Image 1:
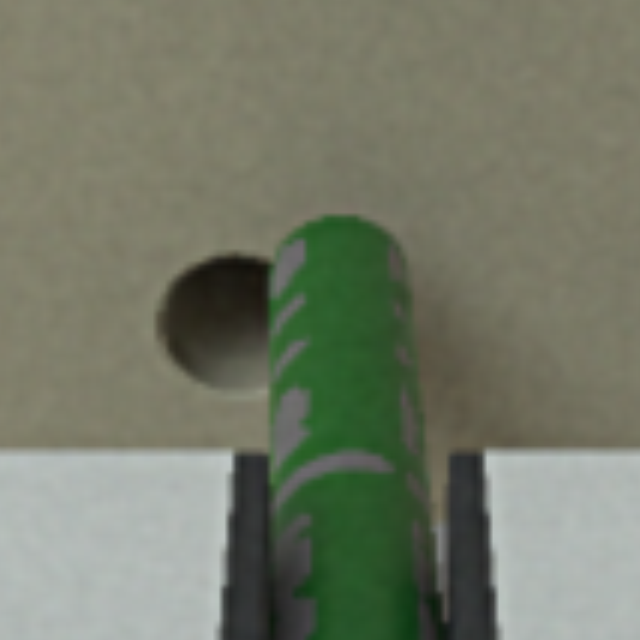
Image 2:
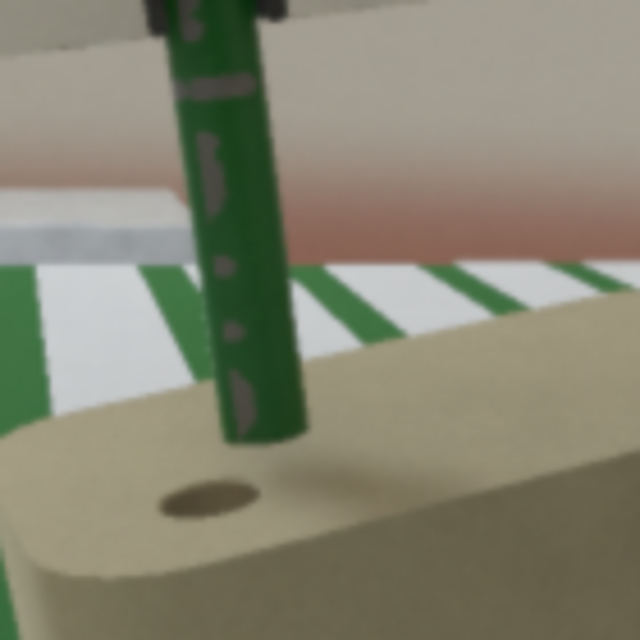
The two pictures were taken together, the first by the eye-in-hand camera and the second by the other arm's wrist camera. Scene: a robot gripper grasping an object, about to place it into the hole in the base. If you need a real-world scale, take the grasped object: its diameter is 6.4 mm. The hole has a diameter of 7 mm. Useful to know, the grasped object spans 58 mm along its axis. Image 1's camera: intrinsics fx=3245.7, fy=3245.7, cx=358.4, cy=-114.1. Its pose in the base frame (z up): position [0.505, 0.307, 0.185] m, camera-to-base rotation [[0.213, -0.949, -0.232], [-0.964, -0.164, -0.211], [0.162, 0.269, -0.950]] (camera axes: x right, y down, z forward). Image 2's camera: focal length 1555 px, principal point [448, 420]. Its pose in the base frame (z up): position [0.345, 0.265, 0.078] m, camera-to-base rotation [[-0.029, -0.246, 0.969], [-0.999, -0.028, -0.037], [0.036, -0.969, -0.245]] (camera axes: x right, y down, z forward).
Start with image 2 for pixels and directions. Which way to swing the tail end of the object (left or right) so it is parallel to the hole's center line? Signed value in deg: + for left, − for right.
+1
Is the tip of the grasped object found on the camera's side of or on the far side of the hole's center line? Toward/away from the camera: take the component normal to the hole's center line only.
far side
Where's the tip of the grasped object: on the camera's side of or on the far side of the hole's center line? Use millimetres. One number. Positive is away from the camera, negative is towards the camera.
+4
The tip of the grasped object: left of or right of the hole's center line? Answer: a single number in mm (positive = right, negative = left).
+5
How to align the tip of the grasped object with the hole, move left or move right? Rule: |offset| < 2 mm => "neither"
left
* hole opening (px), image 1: [236, 327]
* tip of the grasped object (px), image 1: [339, 279]
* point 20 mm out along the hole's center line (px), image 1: [219, 536]
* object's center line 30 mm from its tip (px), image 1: [354, 603]
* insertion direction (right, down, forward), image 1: [0.00, -0.30, 0.95]
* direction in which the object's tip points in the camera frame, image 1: [-0.02, -0.28, 0.96]
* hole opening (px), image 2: [211, 497]
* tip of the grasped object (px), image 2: [266, 432]
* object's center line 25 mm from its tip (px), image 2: [218, 81]
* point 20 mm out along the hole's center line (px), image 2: [162, 216]
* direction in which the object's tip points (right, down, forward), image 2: [0.10, 0.95, 0.28]
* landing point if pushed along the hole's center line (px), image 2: [271, 469]
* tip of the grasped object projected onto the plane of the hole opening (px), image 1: [340, 254]
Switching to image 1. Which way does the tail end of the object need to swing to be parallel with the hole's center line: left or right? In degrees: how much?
left, 1°
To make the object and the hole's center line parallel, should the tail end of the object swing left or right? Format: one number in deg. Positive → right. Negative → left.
-1
